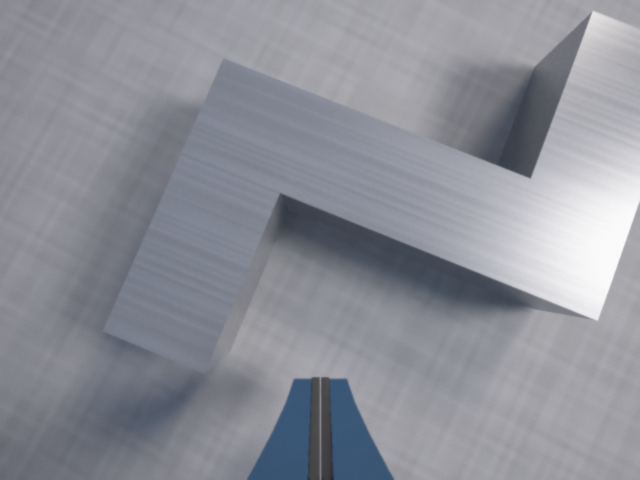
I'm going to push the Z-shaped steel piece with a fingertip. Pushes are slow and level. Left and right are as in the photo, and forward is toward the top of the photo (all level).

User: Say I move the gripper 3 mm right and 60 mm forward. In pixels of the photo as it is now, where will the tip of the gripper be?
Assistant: (330, 156)

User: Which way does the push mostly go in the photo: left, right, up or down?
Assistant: up

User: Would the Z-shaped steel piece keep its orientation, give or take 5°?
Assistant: No.

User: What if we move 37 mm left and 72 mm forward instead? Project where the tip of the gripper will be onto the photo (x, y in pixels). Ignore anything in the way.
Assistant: (176, 108)
